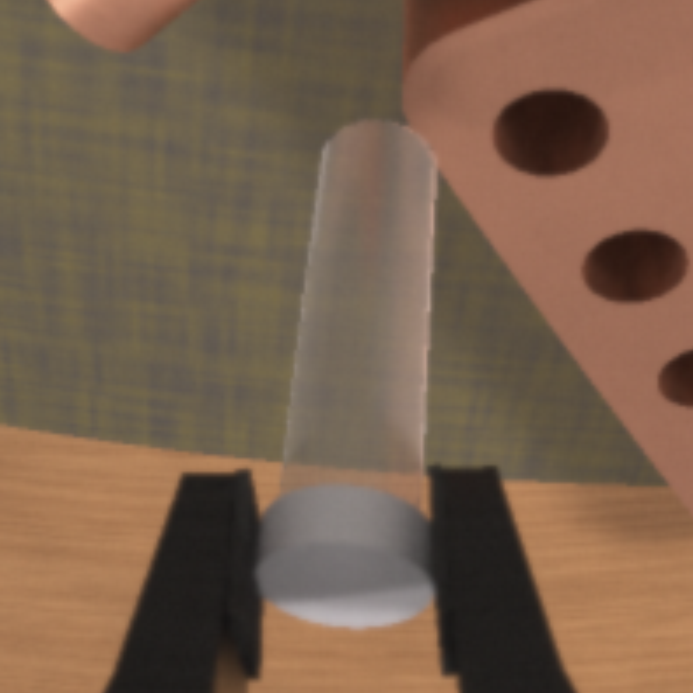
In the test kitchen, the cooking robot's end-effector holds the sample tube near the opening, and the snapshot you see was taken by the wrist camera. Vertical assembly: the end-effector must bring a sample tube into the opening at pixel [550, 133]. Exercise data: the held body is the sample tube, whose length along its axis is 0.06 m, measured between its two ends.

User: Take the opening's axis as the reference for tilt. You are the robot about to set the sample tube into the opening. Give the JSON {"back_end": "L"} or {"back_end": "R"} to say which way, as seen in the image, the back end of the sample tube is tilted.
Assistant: {"back_end": "L"}

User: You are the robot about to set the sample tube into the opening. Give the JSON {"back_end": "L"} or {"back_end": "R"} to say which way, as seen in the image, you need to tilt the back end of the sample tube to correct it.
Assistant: {"back_end": "R"}

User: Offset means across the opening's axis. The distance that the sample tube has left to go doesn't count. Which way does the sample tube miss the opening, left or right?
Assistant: left

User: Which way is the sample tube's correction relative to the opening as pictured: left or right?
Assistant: Right

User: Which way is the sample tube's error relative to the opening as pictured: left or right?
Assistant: Left

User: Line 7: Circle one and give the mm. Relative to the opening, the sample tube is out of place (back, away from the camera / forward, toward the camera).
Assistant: Forward, toward the camera, 2.9 mm

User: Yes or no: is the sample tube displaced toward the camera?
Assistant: Yes

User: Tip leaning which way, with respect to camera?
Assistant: Toward the camera.

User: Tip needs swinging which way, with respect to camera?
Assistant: Away from the camera.

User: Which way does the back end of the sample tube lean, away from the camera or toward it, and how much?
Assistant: Away from the camera, 2 degrees.
